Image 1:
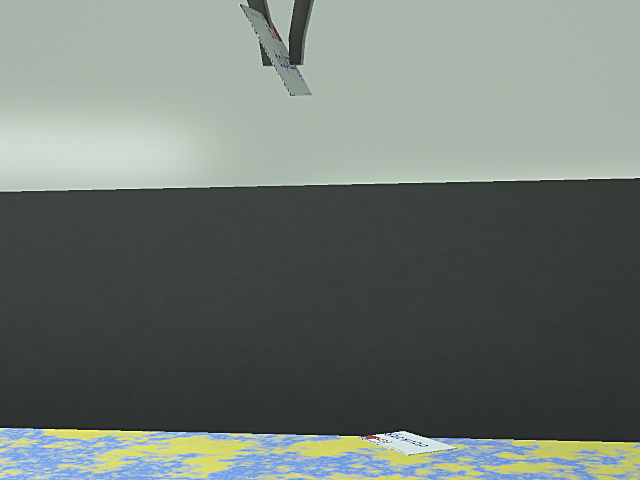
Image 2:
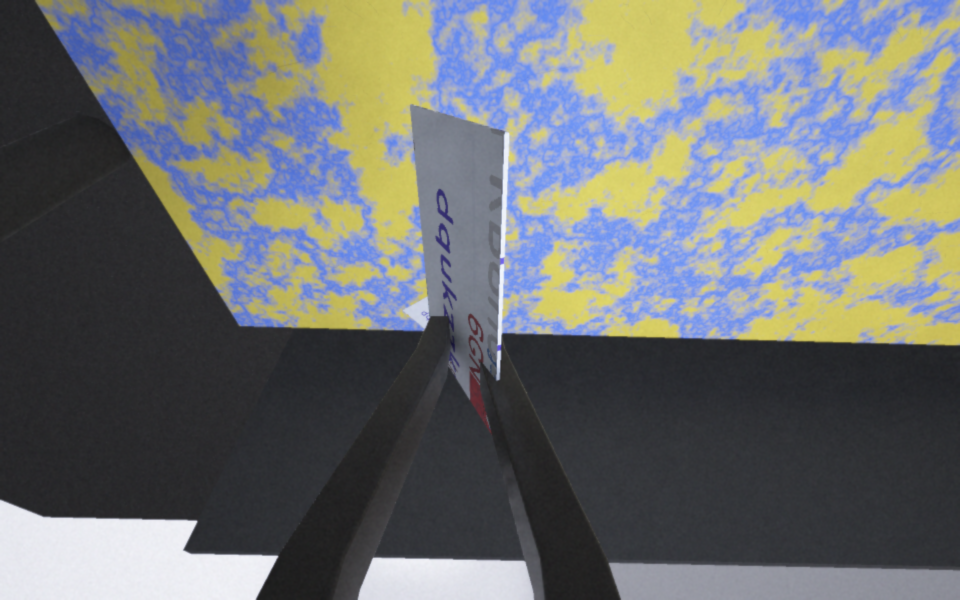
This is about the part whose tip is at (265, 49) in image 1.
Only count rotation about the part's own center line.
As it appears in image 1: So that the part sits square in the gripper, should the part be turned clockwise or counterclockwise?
clockwise

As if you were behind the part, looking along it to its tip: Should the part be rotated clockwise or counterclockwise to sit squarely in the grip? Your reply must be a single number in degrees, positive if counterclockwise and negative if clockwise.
28
